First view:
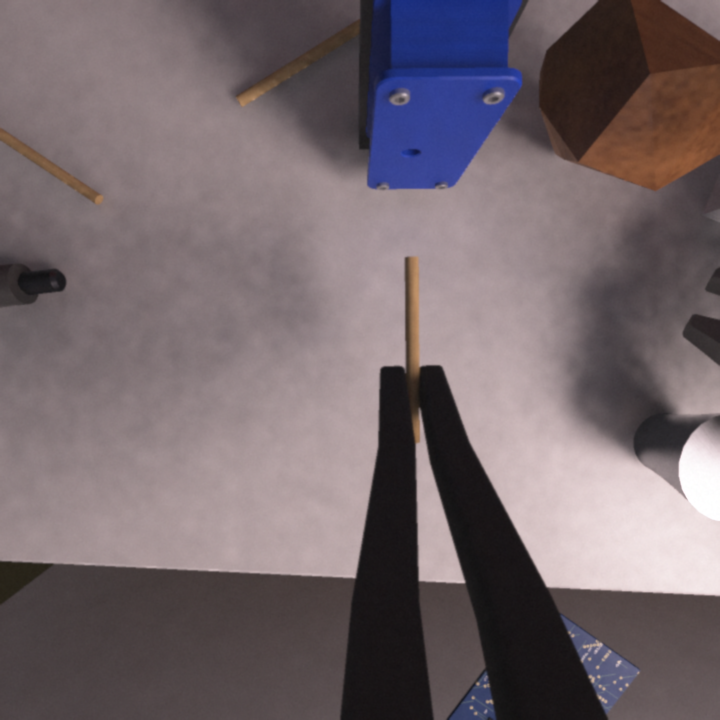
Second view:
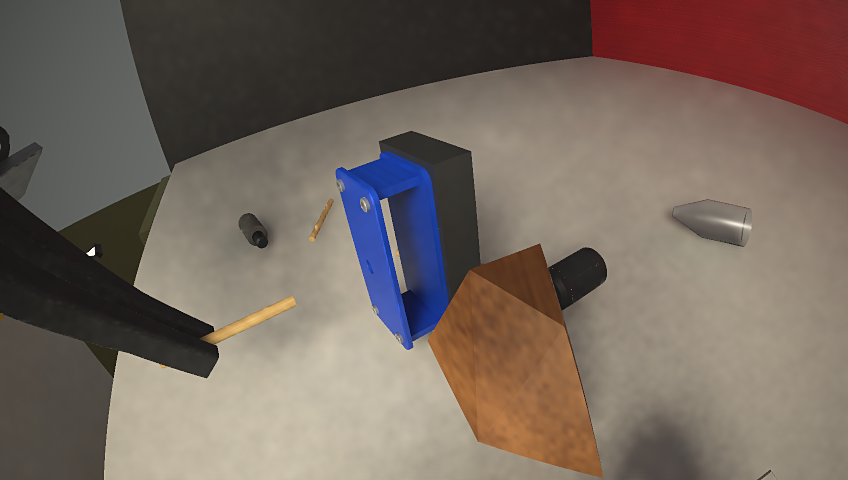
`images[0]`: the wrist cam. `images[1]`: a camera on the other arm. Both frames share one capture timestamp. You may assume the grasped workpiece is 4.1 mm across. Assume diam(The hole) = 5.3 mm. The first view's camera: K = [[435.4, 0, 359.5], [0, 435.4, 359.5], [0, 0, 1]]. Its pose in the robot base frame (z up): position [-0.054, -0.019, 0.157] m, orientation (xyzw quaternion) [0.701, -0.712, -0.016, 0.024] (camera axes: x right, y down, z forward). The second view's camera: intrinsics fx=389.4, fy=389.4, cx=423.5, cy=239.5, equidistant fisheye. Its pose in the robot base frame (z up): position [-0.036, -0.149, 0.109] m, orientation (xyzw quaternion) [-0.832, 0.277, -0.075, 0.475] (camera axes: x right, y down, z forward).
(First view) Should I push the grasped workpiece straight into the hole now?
Yes. It's lined up and straight, so slide it straight in.
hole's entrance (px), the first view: [410, 153]
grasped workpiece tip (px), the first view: [411, 257]
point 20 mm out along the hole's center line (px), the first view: [411, 223]
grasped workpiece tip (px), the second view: [294, 300]
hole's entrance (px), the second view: [369, 266]
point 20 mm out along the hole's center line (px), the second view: [320, 289]
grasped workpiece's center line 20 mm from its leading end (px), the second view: [244, 324]
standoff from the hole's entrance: 30.1 mm
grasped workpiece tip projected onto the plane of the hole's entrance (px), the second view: [368, 265]
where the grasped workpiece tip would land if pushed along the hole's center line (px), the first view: [410, 152]
